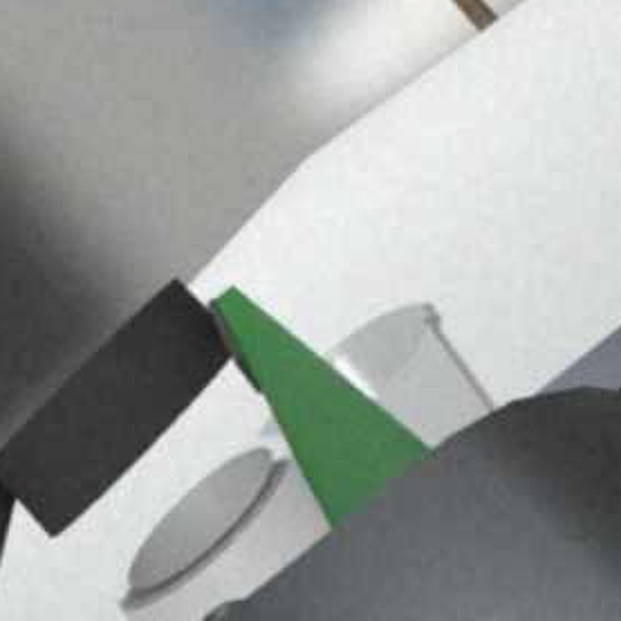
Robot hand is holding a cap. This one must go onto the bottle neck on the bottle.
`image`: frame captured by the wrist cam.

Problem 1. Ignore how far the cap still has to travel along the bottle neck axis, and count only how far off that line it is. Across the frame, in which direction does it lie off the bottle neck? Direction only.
right

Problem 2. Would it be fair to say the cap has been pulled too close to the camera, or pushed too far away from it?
pulled

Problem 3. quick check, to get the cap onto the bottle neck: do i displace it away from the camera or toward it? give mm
away from the camera, 9.9 mm

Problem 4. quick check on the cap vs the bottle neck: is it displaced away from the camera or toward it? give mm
toward the camera, 9.9 mm

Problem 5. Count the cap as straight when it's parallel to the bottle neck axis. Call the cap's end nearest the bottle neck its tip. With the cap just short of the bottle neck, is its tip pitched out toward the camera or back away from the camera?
Out toward the camera

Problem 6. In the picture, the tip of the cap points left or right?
right

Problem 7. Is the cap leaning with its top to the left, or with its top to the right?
Top to the left

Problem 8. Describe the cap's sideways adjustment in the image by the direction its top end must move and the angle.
Right, 3°
